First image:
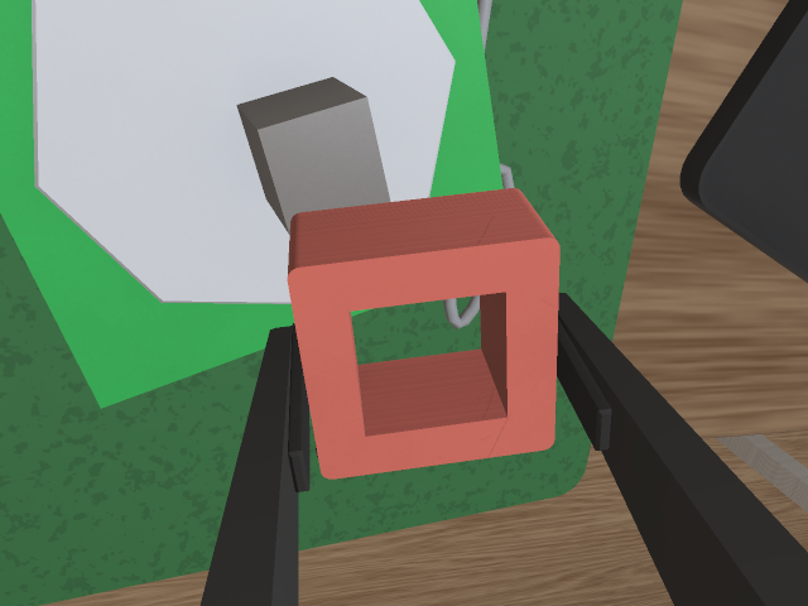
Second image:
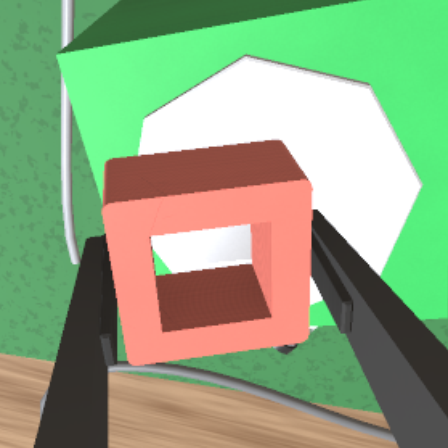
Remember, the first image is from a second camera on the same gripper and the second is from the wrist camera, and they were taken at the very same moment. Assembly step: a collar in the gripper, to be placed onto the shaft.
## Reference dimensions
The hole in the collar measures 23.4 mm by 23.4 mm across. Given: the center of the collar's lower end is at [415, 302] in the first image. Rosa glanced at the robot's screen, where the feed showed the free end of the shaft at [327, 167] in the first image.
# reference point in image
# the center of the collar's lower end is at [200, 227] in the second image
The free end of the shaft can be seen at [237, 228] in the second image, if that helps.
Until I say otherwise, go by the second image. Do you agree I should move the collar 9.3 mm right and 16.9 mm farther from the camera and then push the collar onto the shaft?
Not yet. Tilt the collar's tail end 14° left and 4° farther from the camera, pivoting on its leading end. Twist it 7° counterclockwise, as seen from its tail end. Then make that move, and slide it straight on.

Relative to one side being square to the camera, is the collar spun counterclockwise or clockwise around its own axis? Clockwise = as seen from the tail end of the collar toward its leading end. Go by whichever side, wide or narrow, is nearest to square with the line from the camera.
clockwise
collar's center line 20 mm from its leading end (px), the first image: [431, 363]
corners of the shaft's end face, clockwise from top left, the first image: [257, 129], [367, 96], [390, 201], [289, 235]
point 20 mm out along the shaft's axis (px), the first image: [357, 197]
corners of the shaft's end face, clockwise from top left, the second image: [192, 199], [270, 190], [280, 256], [206, 263]
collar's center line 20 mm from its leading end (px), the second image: [213, 276]
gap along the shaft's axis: 29.0 mm
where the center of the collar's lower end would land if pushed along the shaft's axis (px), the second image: [213, 171]
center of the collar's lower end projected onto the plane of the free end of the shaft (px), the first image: [365, 245]

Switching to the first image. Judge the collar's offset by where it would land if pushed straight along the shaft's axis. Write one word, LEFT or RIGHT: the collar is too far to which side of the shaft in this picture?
RIGHT
